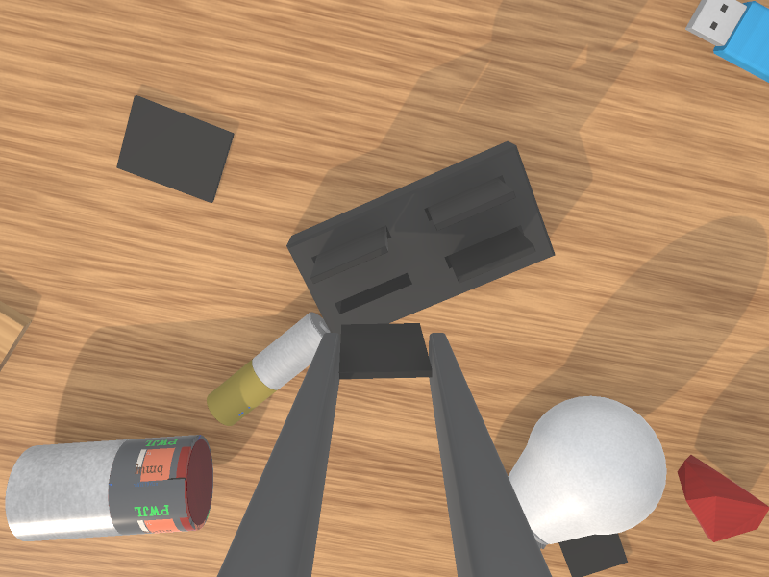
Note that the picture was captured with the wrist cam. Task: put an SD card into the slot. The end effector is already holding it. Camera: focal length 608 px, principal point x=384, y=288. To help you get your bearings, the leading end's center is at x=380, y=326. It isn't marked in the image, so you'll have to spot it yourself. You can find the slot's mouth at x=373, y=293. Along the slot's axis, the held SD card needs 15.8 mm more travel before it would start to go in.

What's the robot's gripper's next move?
Twist the SD card 23.6° counterclockwise, as seen from its tail end. Shift the SD card 2.2 mm left and 5.1 mm towards the camera. Then push it straight in.
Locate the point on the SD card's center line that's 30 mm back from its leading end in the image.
x=385, y=371
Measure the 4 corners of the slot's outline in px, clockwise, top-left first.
x=334, y=303, x=407, y=272, x=412, y=284, x=339, y=314
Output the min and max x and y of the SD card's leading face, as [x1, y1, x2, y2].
[341, 322, 419, 330]
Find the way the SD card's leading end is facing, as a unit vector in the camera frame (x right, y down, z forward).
[-0.05, -0.33, 0.94]
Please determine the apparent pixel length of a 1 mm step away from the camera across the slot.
2.9
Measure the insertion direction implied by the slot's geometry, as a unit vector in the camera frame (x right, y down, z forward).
[-0.02, -0.33, 0.94]
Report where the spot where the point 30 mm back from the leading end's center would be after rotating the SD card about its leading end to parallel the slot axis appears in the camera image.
x=382, y=371
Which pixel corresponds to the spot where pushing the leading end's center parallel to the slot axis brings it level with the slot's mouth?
x=380, y=308
